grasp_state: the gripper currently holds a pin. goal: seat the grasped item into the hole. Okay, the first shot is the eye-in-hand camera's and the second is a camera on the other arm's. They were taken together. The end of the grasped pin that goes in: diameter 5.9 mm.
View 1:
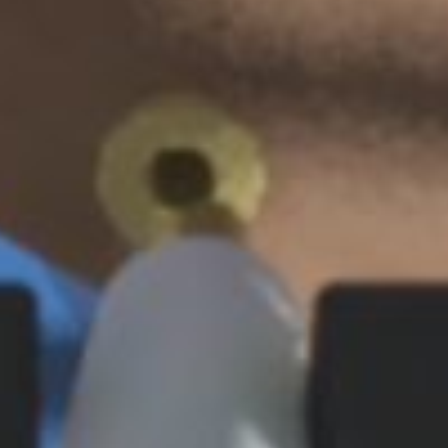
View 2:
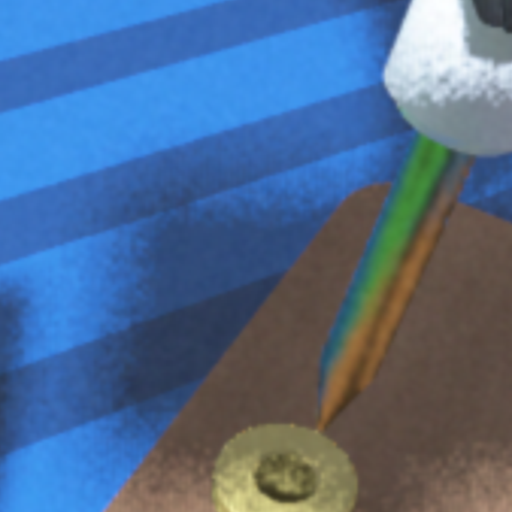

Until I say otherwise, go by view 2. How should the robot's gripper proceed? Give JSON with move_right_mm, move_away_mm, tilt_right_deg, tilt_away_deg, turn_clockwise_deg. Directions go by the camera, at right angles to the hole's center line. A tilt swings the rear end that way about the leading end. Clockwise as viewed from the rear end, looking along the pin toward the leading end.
{"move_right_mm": -2.5, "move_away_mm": 1.7, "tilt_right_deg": -10, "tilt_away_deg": -9, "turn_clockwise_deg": 0}
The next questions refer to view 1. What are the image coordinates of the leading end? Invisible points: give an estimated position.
[214, 209]
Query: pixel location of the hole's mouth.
[181, 181]
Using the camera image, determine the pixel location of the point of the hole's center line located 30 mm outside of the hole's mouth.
[203, 335]
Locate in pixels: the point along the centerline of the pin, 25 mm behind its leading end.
[205, 284]
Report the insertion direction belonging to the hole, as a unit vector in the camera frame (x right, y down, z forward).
[-0.02, -0.47, 0.88]
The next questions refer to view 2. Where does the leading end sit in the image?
[320, 428]
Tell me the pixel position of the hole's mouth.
[286, 476]
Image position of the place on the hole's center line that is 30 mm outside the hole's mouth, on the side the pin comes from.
[323, 271]
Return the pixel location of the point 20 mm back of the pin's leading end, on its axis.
[388, 274]
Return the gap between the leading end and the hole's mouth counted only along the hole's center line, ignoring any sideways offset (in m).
0.0105
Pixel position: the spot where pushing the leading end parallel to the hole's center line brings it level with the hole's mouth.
[307, 493]
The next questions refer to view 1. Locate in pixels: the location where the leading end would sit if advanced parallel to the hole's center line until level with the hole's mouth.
[206, 161]
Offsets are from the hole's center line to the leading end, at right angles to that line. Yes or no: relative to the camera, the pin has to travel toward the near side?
No
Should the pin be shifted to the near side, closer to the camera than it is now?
No
